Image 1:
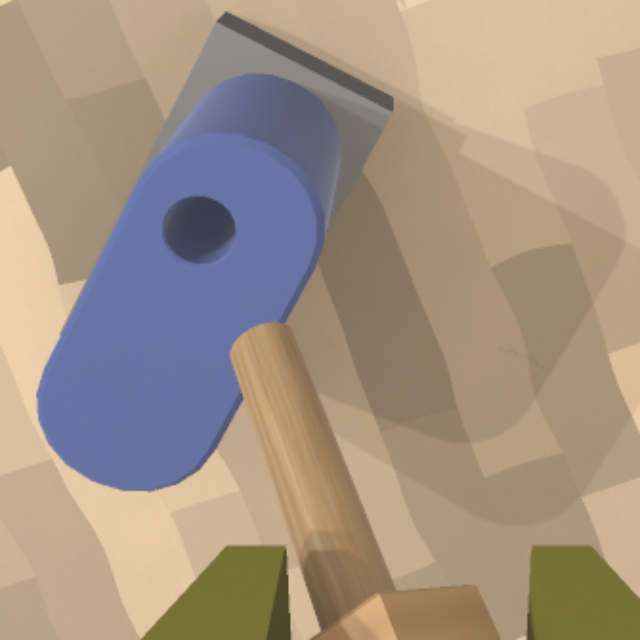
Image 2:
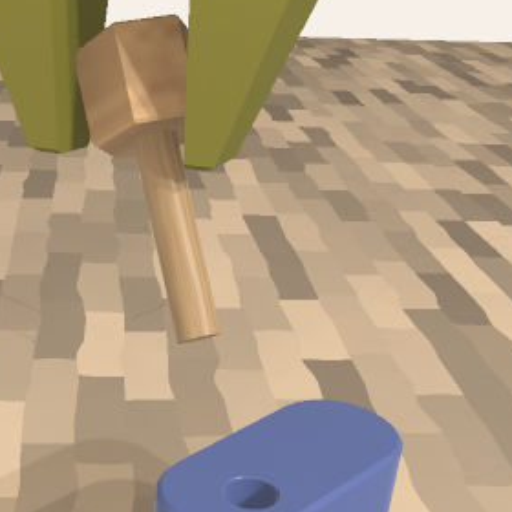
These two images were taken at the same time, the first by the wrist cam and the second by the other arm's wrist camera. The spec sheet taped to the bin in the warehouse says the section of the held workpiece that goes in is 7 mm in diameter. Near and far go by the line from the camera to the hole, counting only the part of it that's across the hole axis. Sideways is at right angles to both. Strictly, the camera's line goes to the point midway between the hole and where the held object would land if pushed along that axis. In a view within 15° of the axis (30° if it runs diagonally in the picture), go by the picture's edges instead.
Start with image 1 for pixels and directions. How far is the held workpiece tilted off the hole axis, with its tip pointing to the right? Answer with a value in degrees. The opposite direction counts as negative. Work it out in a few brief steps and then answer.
Tip at (262, 345)
20 mm back along its center line: (324, 516)
If it were straight, that would be at (230, 459)
The difference has a component of 114.4 px to the right
At about 11.3 px/mm, that's 114.4 / 11.3 = 10.1 mm
Its tail end leans asin(10.1 / 20) = 30° that way, so its tip points to the left
So: -30
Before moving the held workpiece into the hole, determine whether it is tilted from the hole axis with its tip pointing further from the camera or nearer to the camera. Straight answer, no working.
Nearer
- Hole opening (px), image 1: (199, 231)
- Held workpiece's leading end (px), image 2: (199, 338)
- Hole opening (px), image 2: (250, 492)
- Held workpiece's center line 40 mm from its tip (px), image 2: (144, 89)
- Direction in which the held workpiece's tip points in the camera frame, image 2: [0.22, 0.98, 0.02]
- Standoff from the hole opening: 24.9 mm
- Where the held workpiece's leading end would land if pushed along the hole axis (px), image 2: (189, 470)
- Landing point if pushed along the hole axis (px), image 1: (289, 251)
